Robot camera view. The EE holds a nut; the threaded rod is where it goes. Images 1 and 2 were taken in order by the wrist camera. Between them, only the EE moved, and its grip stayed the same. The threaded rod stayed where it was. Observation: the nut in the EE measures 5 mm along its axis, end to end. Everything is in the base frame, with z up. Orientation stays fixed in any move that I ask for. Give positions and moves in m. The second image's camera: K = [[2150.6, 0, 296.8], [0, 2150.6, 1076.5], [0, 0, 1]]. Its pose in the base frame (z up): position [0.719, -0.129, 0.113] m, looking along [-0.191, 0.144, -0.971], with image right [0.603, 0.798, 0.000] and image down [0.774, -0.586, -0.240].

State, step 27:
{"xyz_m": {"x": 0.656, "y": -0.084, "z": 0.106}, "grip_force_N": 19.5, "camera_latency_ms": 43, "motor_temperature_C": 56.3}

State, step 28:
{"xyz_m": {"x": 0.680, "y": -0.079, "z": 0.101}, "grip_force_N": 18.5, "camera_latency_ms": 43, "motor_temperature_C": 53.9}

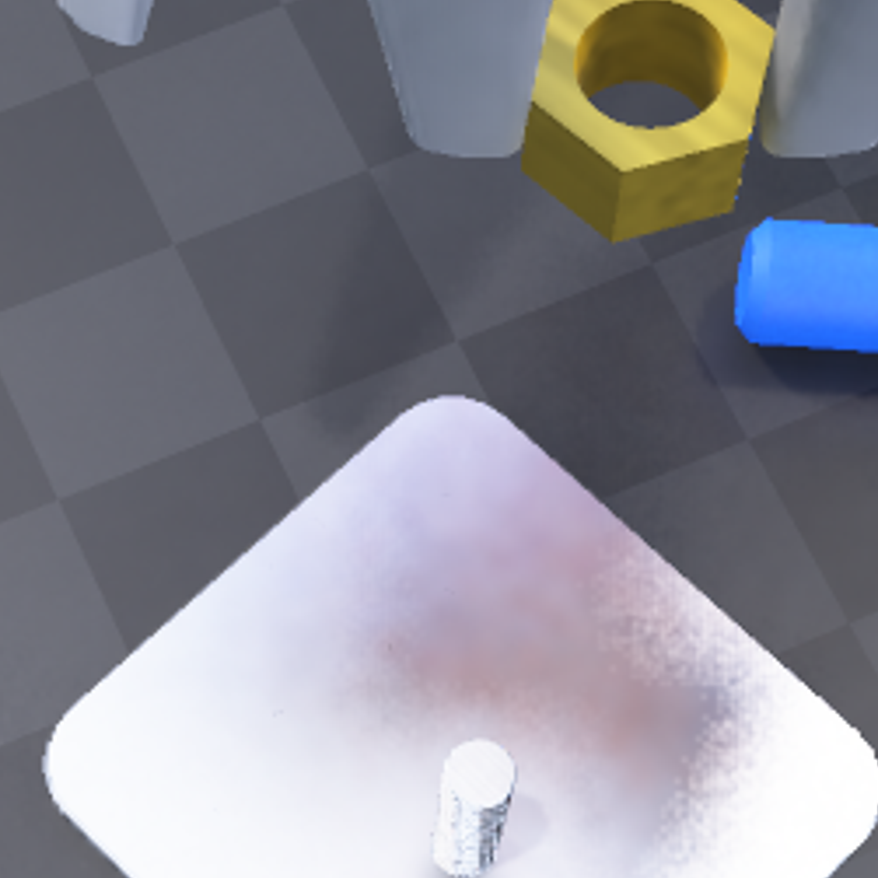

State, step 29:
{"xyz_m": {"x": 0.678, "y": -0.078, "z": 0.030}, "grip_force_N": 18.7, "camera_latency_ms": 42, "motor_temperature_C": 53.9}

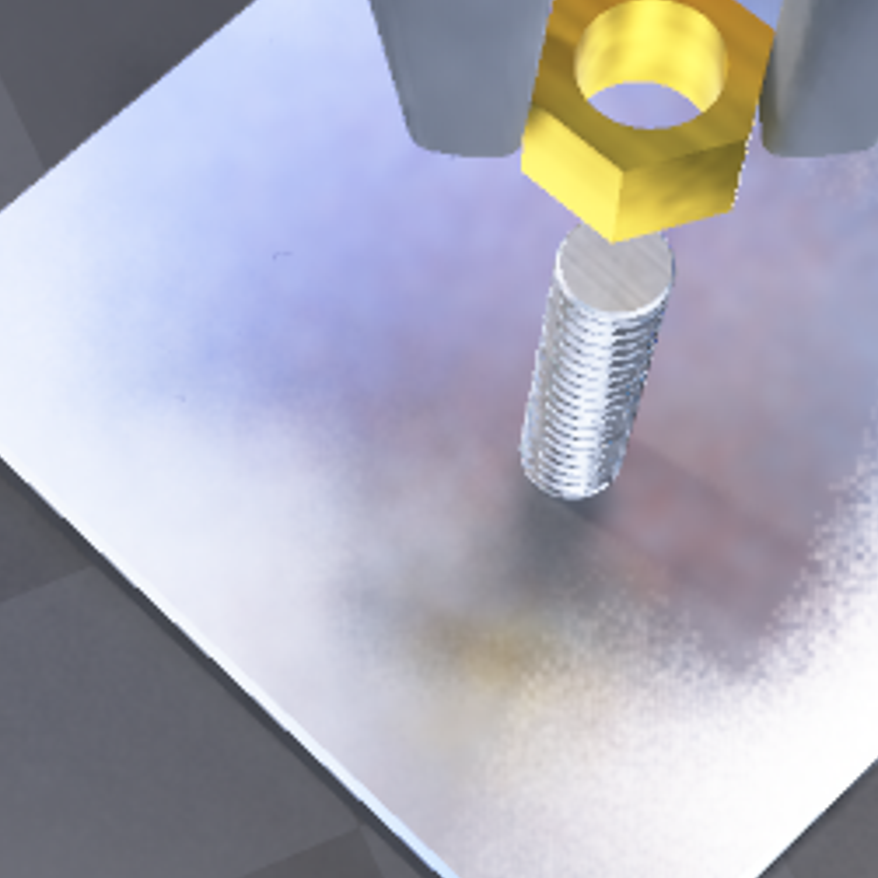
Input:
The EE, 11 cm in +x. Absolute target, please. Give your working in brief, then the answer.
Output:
Now at {"x": 0.678, "y": -0.078, "z": 0.030}
Move by {"x": 0.110, "y": 0.000, "z": 0.000}
x: 0.678 + 0.110 = 0.788
y: -0.078 + 0.000 = -0.078
z: 0.030 + 0.000 = 0.030
Final answer: {"x": 0.788, "y": -0.078, "z": 0.030}

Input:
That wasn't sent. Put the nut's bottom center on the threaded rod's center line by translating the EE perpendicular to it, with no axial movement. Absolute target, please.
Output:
{"x": 0.679, "y": -0.079, "z": 0.030}
